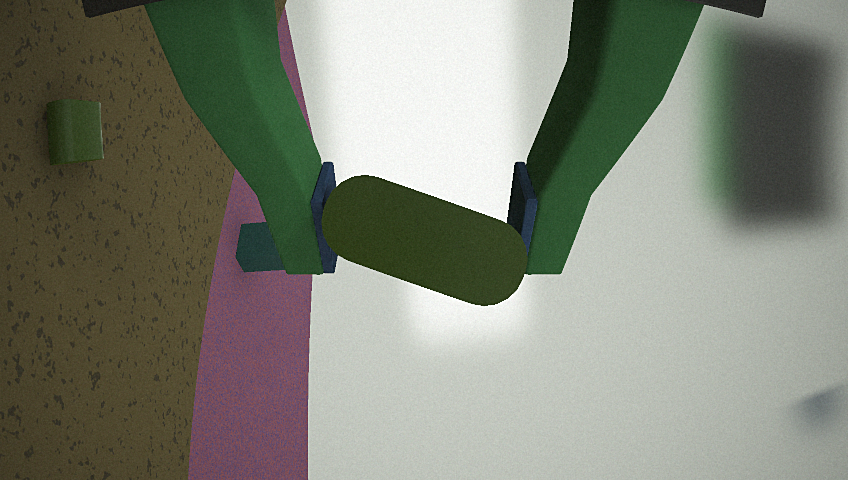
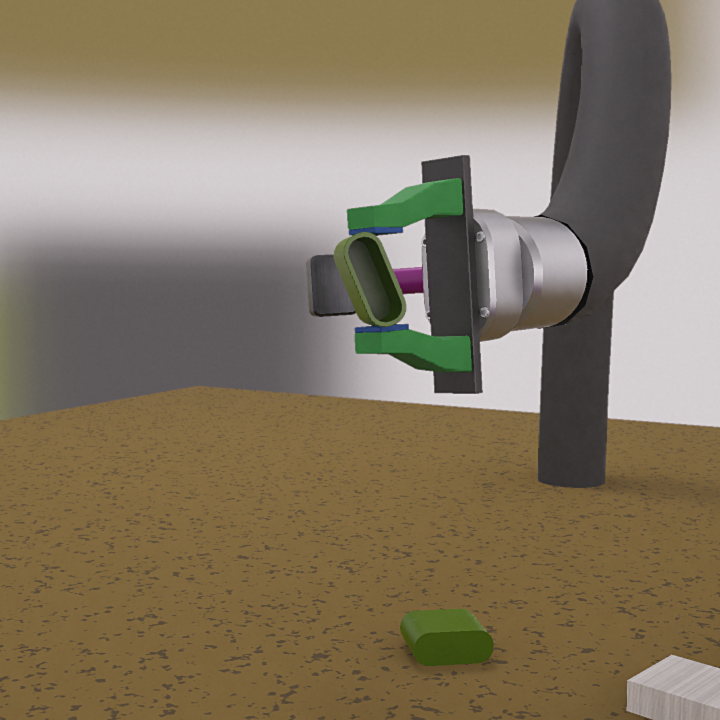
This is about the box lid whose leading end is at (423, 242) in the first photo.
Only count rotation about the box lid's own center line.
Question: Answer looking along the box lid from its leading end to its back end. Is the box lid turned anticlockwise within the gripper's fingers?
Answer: yes
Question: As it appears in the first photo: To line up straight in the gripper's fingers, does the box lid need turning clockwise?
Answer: no
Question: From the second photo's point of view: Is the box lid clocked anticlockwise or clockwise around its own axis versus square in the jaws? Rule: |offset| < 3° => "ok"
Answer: anticlockwise
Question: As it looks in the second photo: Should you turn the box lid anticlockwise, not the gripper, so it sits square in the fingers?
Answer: no
